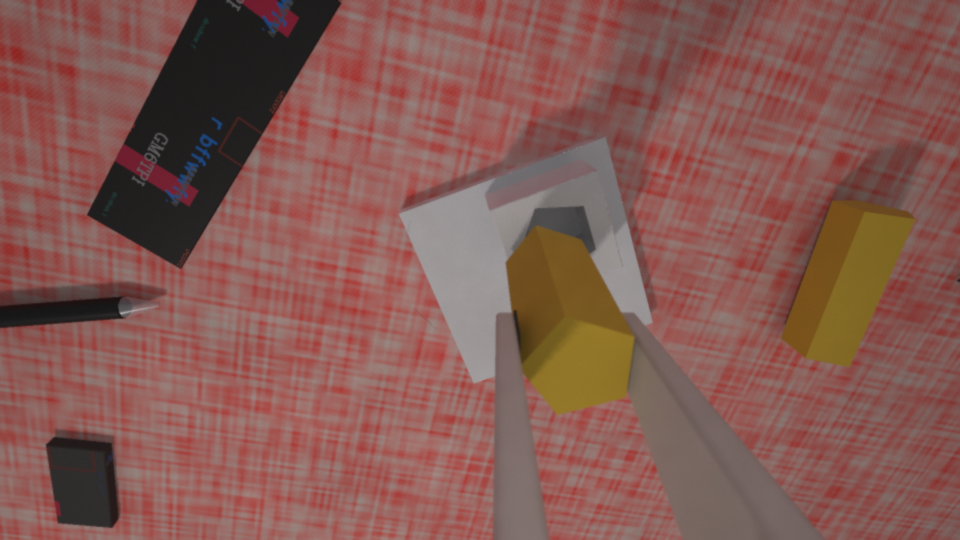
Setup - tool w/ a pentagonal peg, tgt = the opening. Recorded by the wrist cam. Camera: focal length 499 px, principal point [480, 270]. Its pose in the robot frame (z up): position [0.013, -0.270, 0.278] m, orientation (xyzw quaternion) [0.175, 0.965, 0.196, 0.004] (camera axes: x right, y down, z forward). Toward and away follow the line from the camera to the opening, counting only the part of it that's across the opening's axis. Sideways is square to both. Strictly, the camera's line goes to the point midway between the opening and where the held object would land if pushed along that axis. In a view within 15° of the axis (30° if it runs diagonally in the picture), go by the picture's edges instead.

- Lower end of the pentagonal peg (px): [546, 262]
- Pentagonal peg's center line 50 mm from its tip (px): [563, 316]
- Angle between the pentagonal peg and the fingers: 0 degrees
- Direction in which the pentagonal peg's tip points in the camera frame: [0.00, -0.40, 0.92]
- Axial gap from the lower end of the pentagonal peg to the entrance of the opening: 6.2 mm
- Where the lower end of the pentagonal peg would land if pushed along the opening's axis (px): [543, 257]
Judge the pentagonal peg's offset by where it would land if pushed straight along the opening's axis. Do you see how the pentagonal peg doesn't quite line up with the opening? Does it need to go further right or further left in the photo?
It needs to go further right.
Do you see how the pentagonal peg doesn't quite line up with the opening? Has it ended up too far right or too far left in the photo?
It's ended up too far left.
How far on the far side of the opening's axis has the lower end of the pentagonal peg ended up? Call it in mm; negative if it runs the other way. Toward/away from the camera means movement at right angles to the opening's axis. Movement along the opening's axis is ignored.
4.2
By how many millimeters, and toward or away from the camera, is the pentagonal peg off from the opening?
4.2 mm away from the camera.
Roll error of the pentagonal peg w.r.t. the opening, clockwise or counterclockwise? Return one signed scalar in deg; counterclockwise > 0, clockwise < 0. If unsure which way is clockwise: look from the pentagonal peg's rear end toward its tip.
-20
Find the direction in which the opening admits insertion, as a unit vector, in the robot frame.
[0.00, 0.00, -1.00]
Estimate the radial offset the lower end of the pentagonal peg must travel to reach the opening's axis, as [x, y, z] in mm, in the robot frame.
[-8.7, -5.9, 0.0]
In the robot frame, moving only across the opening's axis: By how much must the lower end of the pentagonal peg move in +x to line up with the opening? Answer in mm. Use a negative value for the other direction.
-8.7
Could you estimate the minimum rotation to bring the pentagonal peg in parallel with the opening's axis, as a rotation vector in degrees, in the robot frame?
[0, -4, 0]
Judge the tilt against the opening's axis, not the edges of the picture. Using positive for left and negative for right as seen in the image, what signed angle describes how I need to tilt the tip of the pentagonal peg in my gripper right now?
4°
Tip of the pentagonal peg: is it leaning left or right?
Right.
